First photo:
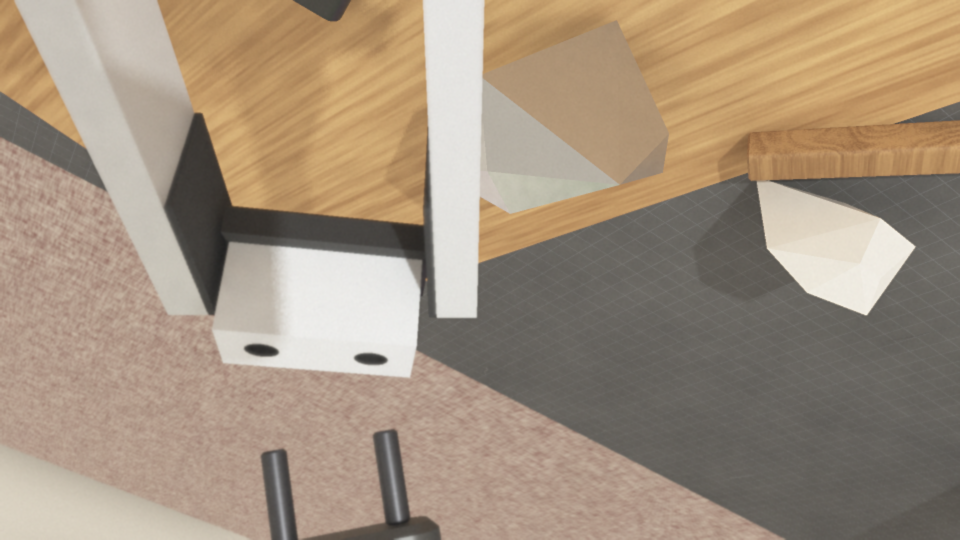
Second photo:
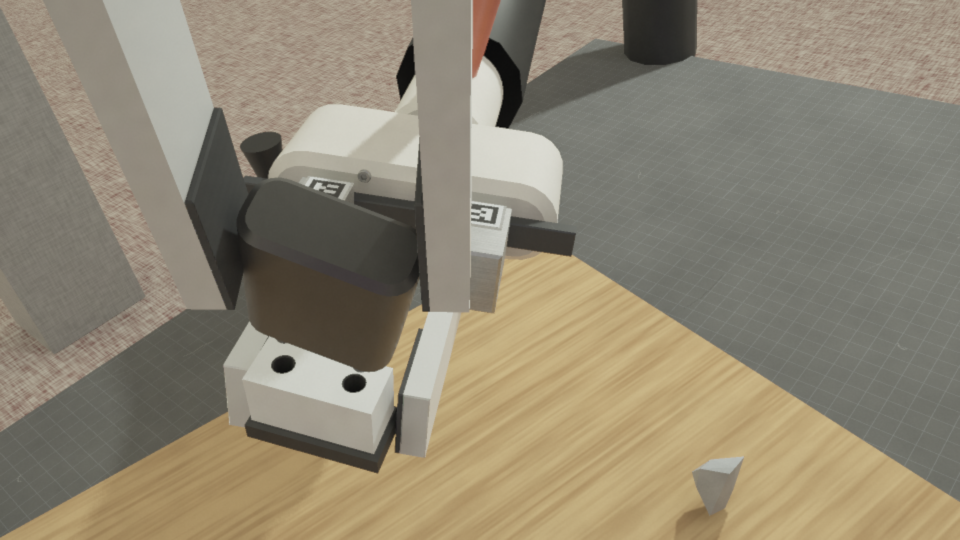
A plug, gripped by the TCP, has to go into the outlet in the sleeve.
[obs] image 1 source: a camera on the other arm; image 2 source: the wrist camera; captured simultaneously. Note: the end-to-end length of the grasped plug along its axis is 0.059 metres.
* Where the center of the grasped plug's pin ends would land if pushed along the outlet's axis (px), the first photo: [338, 363]
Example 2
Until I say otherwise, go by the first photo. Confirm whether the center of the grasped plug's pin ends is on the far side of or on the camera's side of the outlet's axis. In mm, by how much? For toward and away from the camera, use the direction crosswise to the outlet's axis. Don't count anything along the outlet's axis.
3 mm to the far side
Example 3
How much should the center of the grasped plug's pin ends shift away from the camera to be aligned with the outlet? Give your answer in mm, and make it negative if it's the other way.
-3
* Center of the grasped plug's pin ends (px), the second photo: [322, 350]
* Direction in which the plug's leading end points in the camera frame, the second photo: [-0.20, 0.42, 0.88]
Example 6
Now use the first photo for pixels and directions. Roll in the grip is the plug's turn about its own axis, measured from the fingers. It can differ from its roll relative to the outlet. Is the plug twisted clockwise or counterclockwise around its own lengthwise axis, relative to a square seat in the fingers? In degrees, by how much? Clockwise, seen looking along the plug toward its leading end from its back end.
17.2° clockwise
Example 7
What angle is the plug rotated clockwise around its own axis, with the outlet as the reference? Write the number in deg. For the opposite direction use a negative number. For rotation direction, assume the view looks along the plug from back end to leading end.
-0.8
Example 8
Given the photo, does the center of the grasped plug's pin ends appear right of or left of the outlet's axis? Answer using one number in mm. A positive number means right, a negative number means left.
4
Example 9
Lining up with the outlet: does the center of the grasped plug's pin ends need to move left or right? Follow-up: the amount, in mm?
4 mm left
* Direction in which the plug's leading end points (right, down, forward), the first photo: [-0.17, -0.97, 0.16]
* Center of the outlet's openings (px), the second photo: [318, 373]
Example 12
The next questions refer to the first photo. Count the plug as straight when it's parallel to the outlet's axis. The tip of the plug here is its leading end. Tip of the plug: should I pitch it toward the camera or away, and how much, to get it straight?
Away, 16.5°
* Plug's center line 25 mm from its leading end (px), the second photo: [326, 309]
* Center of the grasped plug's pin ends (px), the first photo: [329, 440]
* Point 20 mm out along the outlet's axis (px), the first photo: [302, 467]
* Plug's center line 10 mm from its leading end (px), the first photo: [337, 499]
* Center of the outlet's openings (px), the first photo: [316, 354]
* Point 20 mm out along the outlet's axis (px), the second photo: [311, 319]
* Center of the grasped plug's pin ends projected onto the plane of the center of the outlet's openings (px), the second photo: [327, 387]
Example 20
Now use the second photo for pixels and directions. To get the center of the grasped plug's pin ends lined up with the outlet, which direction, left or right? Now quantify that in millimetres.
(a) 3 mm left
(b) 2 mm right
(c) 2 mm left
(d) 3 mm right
c
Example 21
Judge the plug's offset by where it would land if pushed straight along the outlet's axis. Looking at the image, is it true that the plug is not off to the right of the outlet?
No
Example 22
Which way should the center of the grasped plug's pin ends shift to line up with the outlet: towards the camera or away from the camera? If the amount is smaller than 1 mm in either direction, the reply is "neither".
Away
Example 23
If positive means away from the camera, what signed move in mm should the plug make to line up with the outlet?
+5 mm
